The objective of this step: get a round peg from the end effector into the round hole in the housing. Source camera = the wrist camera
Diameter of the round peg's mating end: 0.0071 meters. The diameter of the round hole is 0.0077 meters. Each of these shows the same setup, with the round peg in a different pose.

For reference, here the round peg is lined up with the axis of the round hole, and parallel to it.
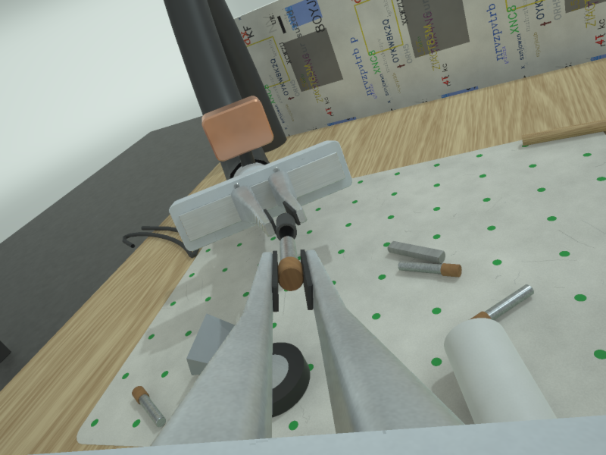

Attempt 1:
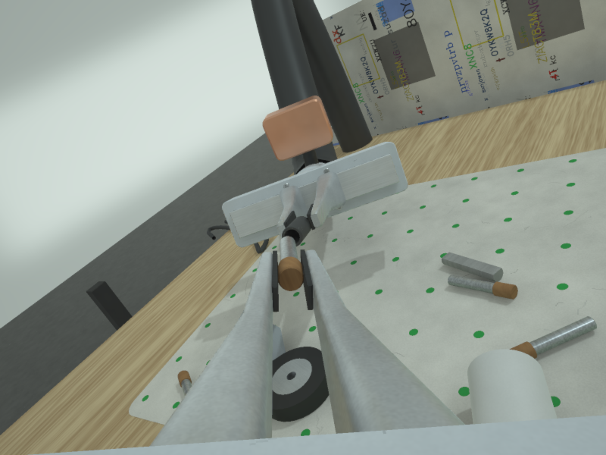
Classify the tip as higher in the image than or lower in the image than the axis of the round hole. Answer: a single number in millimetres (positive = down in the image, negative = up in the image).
-0.7
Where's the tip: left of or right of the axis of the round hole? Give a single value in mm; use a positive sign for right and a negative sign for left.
+1.2
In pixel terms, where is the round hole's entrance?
[291, 237]

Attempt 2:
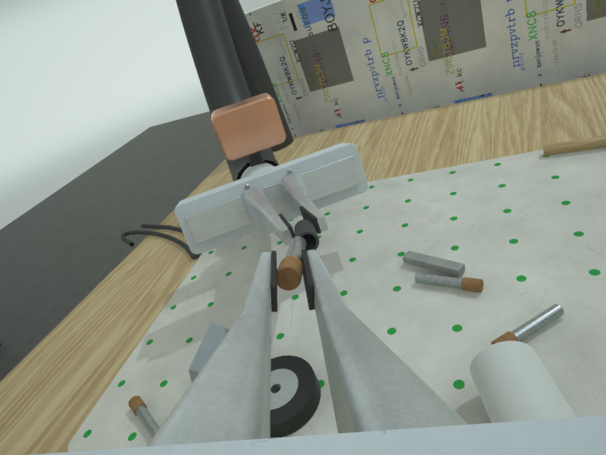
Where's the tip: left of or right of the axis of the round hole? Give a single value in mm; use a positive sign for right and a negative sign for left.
-4.2
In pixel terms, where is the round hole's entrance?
[307, 242]
